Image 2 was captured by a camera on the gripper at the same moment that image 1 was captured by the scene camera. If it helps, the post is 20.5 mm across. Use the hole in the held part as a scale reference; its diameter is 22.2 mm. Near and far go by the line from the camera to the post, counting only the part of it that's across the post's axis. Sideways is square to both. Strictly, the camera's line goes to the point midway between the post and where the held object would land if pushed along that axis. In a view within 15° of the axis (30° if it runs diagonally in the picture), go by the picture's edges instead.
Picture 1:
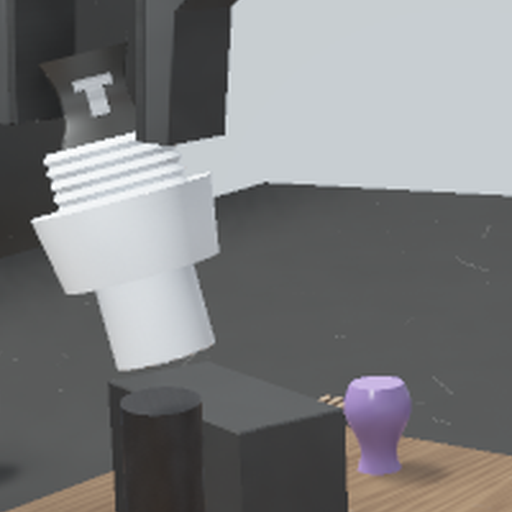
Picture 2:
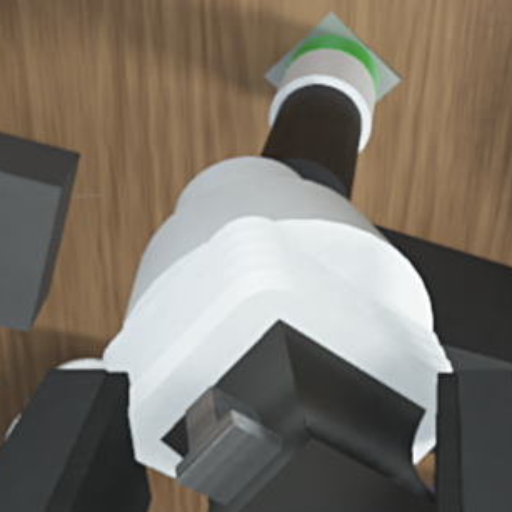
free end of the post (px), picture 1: [160, 400]
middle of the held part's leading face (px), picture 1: [166, 356]
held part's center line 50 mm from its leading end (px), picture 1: [111, 160]
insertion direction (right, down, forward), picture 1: [0.00, 0.96, 0.28]
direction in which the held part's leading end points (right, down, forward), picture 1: [0.25, 0.96, 0.11]
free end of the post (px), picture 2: [297, 205]
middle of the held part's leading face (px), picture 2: [245, 217]
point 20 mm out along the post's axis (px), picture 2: [282, 258]
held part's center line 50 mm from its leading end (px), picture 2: [293, 398]
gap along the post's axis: 15 mm
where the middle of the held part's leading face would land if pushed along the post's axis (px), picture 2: [259, 180]
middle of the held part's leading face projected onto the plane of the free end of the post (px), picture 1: [169, 412]

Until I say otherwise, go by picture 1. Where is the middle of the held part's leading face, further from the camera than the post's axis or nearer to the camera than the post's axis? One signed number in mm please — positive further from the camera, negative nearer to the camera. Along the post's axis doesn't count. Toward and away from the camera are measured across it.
-9

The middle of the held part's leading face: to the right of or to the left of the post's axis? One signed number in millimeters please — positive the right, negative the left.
2

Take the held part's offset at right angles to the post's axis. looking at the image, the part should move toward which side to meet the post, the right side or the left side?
the left side

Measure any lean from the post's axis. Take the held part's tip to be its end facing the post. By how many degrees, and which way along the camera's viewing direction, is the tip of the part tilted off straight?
12° toward the camera

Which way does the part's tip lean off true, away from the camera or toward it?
Toward

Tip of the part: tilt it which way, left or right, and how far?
13° to the left
